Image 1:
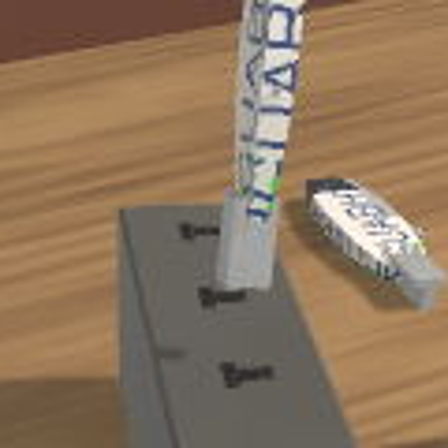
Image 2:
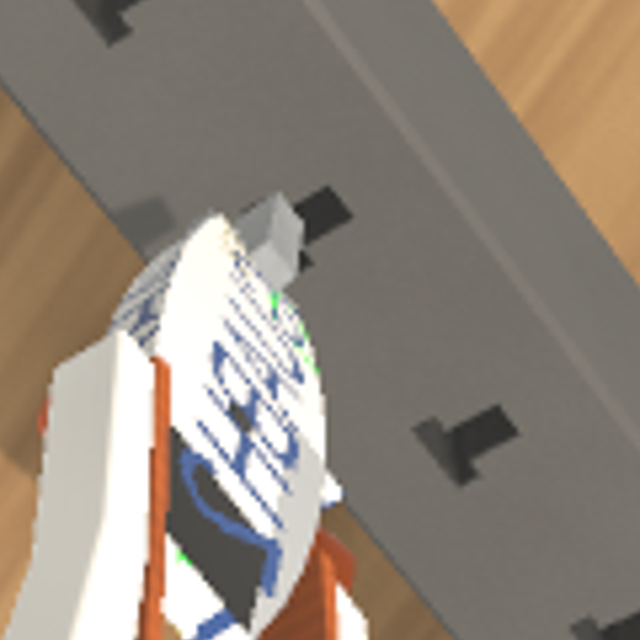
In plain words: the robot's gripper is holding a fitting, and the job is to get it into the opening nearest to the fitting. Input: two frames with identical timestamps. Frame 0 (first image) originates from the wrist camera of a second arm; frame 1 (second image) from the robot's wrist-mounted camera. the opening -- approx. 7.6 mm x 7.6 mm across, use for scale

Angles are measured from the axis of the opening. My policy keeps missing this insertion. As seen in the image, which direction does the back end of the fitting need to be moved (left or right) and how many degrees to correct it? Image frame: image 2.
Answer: Right, 3 degrees
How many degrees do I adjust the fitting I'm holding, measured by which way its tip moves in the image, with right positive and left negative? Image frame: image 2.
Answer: -3°
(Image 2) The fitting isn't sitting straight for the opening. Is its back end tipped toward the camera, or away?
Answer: Toward
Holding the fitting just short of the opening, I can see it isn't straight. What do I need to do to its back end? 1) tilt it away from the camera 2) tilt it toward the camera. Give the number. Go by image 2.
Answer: 1
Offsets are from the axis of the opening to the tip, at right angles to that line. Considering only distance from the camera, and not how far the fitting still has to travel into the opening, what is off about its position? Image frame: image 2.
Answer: It is too close to the camera
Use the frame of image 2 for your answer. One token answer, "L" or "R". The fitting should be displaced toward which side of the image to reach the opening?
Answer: R
